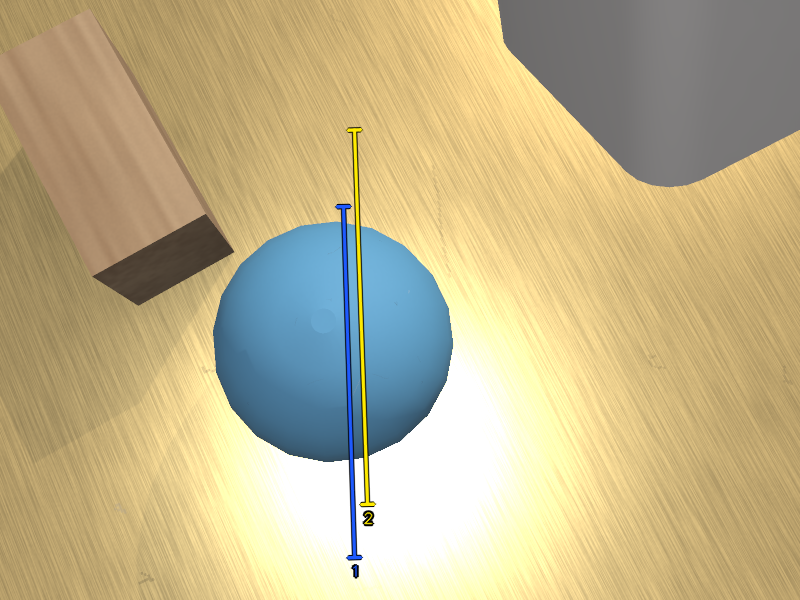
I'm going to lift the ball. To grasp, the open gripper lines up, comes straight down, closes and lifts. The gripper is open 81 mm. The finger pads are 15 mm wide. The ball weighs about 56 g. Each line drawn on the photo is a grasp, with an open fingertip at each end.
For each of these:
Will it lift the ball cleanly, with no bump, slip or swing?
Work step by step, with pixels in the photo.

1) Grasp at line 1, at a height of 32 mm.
Open fingertips: (343, 206) and (354, 557)
Way in: clear.
The fingers overlap it by 24 mm from their tips.
Width at the pads: 54 mm
Once gripped, the pads press on it about 10° from head-on.
Weight: about 56 g
Center of mass: (333, 341), 3 mm horizontally from the middle of where it's gripped
The pads can hold that.
Answer: Yes.
